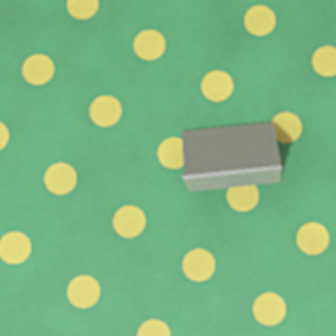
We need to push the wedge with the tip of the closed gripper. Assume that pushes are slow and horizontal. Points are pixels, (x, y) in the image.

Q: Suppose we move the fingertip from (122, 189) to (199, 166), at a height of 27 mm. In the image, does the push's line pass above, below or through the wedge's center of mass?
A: Through it

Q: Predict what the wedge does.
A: It slides along with almost no turn.
